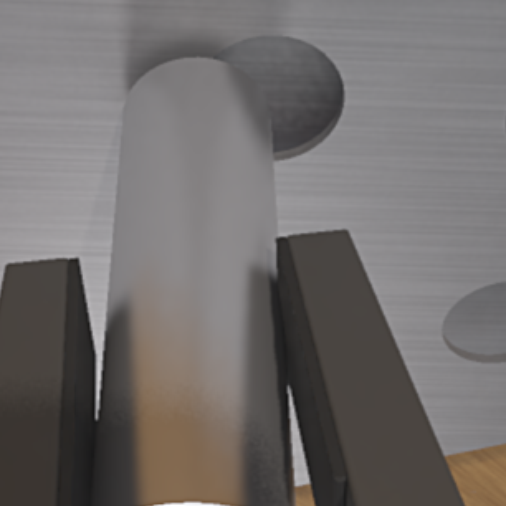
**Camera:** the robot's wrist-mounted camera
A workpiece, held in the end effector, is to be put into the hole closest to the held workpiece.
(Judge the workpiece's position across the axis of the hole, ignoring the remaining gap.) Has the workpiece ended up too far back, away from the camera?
Yes

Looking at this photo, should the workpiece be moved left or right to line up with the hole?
It should be moved right.
